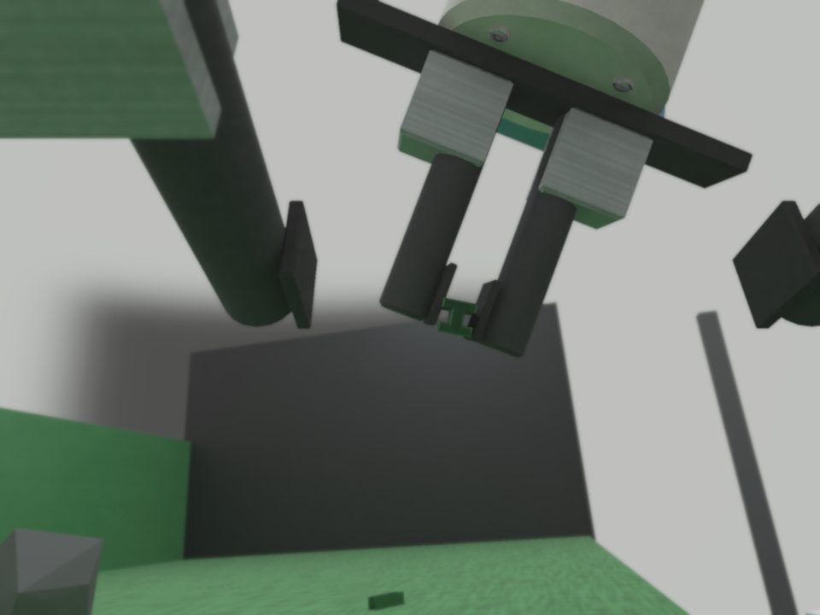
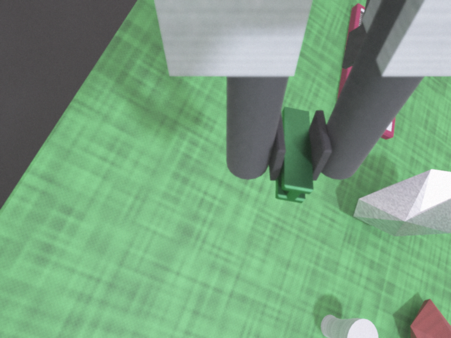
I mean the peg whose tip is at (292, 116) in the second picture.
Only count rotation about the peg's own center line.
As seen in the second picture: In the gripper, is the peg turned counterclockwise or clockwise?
clockwise
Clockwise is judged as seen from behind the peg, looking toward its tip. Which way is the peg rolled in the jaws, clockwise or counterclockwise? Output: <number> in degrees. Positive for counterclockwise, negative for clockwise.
-9.5
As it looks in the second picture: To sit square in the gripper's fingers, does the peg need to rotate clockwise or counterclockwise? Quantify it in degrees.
counterclockwise, 9.5°
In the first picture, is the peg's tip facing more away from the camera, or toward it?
toward
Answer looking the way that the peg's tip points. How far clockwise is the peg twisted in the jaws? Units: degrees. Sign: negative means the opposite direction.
9.5
